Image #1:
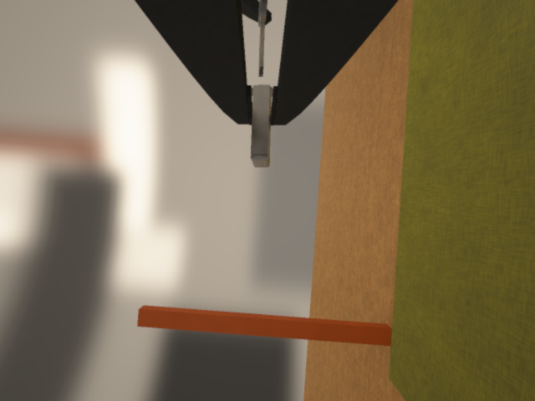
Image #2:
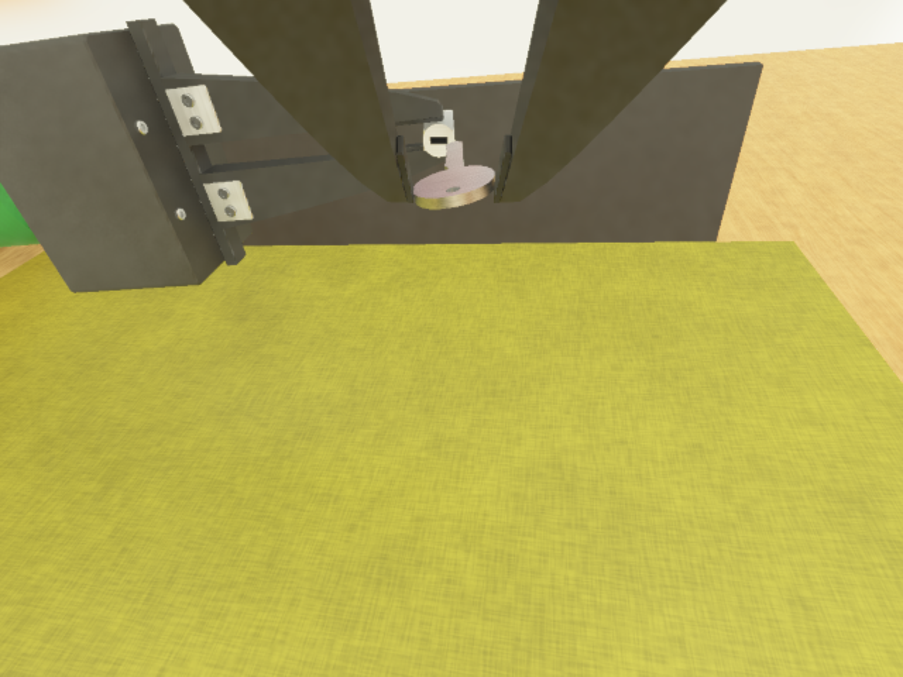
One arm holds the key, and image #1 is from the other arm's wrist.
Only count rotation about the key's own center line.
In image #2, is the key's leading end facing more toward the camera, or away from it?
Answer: away
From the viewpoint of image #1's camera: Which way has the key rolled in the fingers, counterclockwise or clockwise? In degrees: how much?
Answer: clockwise, 11.5 degrees
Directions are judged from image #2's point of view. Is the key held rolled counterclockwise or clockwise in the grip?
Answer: counterclockwise
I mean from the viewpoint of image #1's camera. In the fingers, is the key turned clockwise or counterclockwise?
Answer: clockwise
